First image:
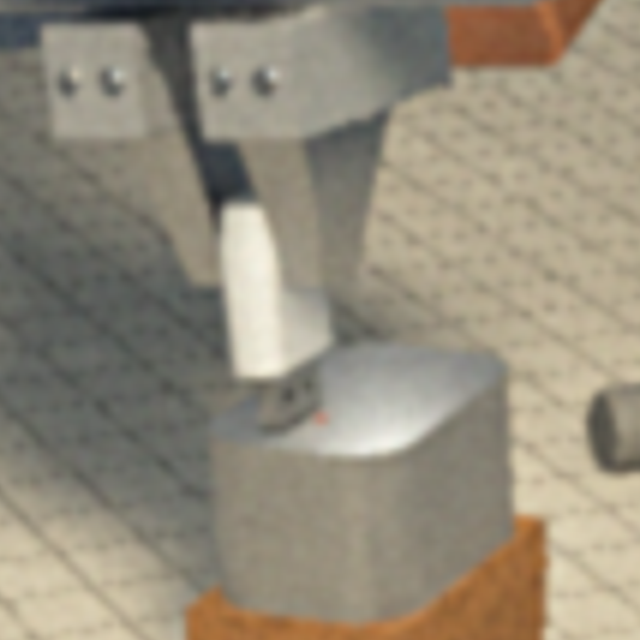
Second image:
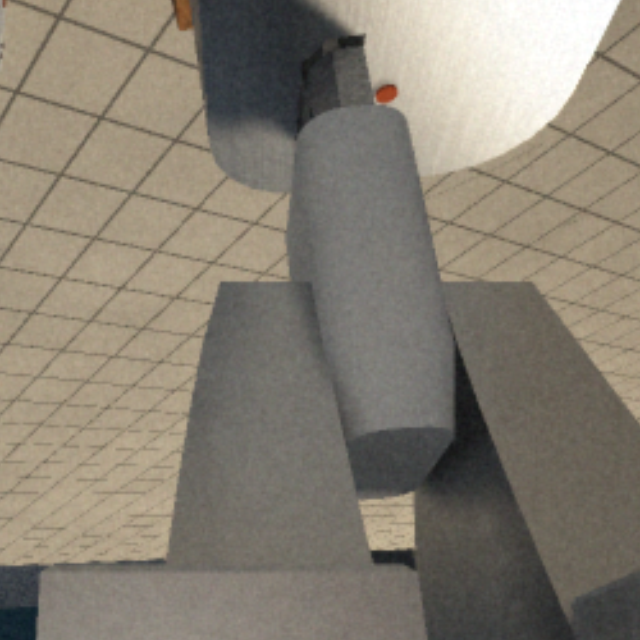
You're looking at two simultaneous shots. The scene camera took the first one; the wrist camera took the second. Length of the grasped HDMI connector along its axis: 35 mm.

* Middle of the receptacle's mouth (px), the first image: (289, 417)
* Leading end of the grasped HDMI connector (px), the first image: (288, 416)
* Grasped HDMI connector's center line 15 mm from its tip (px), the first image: (278, 322)
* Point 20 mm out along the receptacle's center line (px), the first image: (281, 292)
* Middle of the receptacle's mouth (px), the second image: (327, 101)
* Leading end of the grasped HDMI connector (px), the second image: (327, 106)
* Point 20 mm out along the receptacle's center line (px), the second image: (367, 288)
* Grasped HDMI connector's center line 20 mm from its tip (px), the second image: (357, 293)
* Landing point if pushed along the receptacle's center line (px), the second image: (326, 103)
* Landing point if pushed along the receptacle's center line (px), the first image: (288, 418)
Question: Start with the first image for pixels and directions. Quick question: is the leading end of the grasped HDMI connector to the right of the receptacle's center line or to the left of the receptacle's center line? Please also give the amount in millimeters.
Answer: 0 mm
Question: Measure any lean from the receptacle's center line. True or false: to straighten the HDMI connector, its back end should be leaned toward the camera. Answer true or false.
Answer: true
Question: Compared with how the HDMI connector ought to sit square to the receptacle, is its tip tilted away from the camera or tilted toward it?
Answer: Toward it
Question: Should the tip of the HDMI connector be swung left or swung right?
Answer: It should be swung left.
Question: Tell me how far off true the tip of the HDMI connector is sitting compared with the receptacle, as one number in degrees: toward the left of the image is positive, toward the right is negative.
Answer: -2°
